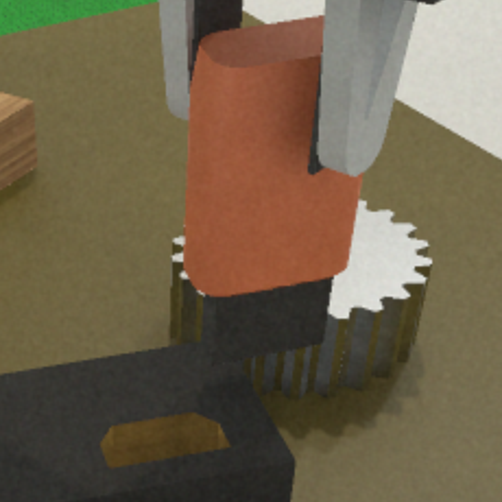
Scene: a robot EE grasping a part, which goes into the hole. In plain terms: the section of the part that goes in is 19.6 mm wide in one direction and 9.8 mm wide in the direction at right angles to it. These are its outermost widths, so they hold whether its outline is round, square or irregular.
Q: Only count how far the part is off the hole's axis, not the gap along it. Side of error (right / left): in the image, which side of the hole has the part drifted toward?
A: Right

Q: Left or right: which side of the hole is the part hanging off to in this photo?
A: right

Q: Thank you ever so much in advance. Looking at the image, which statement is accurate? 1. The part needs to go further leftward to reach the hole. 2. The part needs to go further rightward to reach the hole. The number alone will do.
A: 1

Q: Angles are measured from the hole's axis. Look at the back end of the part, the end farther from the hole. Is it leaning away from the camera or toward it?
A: Toward it

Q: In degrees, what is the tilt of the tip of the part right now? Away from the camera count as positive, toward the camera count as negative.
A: +3°

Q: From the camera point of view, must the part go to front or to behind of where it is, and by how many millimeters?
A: To front, 19.6 mm

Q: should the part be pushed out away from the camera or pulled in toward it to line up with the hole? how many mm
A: pulled in toward the camera, 19.6 mm
